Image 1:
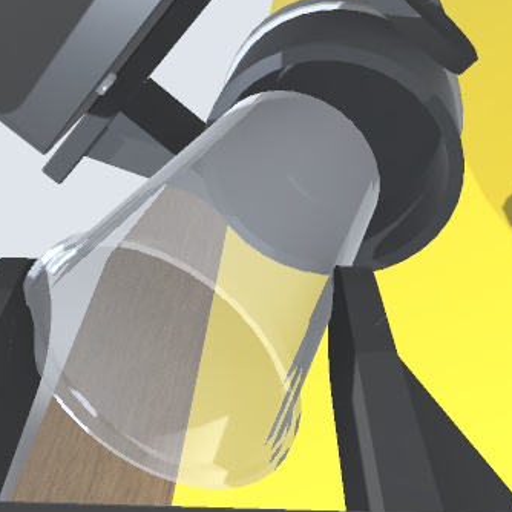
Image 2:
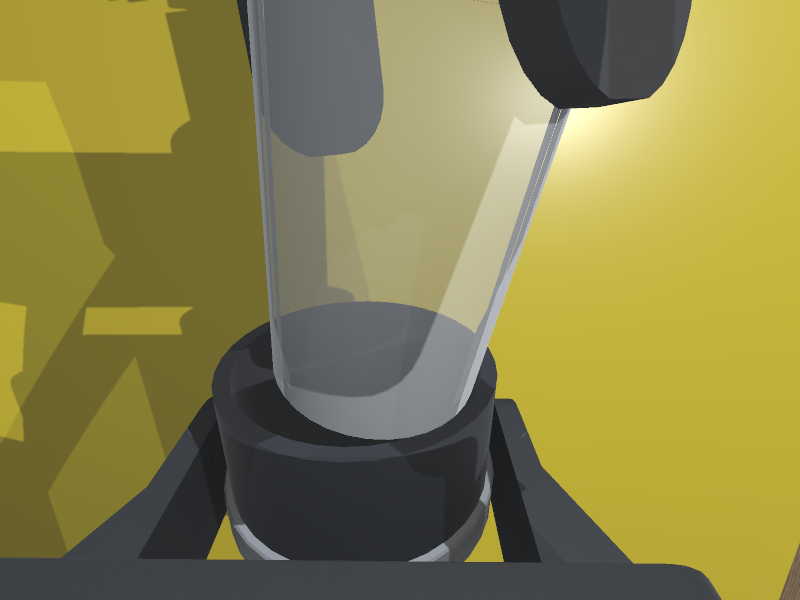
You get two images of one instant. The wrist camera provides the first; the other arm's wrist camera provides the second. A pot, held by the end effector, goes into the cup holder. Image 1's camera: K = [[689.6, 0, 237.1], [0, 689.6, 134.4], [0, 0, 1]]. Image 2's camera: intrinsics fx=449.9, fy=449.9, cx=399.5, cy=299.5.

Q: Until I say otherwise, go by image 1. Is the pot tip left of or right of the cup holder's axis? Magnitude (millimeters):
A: 7 mm left
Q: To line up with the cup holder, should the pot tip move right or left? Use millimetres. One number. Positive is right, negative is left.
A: 7
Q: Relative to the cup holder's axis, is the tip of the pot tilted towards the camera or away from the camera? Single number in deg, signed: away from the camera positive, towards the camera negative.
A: -2
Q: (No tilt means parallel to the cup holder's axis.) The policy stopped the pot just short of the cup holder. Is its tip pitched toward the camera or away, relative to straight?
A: Its tip is pitched toward the camera.
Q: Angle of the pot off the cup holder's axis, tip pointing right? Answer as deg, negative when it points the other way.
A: 11
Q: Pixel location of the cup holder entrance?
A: (327, 169)
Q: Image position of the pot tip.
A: (291, 173)
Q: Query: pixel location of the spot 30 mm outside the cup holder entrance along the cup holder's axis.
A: (309, 260)
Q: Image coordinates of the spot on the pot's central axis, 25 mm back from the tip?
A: (240, 243)
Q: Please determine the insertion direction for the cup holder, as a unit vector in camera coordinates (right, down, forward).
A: [0.21, -0.44, 0.87]
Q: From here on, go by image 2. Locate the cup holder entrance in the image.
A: (357, 359)
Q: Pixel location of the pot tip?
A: (375, 358)
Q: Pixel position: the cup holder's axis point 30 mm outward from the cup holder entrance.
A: (351, 201)
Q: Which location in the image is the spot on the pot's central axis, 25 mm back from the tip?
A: (393, 228)
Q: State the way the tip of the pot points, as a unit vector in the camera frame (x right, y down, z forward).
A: [-0.13, 0.82, 0.55]
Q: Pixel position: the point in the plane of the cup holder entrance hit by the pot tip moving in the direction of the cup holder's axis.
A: (376, 376)
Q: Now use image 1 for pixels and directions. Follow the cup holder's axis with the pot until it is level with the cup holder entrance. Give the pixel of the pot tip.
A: (294, 163)
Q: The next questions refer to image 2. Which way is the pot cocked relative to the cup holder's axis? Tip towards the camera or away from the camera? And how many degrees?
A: 9° away
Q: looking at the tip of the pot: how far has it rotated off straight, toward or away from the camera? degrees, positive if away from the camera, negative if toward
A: +9°
